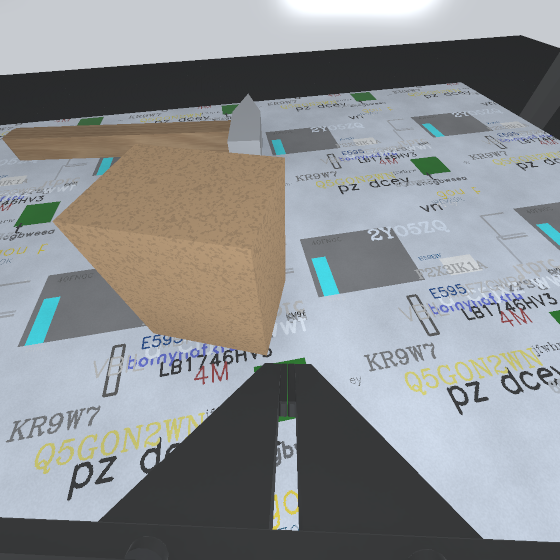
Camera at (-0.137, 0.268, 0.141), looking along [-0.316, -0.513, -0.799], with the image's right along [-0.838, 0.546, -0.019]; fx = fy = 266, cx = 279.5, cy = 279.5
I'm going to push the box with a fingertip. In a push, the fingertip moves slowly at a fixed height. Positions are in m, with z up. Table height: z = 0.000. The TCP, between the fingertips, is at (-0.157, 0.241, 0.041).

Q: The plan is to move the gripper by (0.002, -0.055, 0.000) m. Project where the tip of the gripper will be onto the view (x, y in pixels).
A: (220, 274)

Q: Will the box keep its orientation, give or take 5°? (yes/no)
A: no
